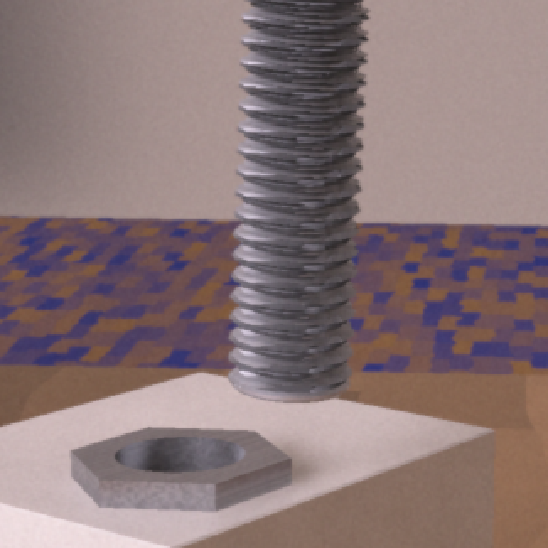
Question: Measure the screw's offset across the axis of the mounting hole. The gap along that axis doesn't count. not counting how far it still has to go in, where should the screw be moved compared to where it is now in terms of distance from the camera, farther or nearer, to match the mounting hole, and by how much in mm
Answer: farther, 12.0 mm

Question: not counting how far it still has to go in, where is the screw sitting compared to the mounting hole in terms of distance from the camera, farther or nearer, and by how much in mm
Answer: nearer, 12.0 mm

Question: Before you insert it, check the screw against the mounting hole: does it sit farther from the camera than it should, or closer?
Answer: Closer

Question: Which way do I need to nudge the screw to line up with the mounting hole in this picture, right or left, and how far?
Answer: Left, 14.4 mm

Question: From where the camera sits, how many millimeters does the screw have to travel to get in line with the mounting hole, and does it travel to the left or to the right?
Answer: 14.4 mm, to the left

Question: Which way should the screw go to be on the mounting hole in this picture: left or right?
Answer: left

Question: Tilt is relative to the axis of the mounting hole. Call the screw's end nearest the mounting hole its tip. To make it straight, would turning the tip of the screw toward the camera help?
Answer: Yes

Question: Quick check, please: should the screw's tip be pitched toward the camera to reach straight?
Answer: Yes

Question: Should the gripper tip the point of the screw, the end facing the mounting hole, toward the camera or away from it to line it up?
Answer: Toward the camera

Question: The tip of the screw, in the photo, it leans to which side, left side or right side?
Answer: left

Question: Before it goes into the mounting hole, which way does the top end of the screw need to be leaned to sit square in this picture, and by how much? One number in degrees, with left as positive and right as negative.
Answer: 2.9°
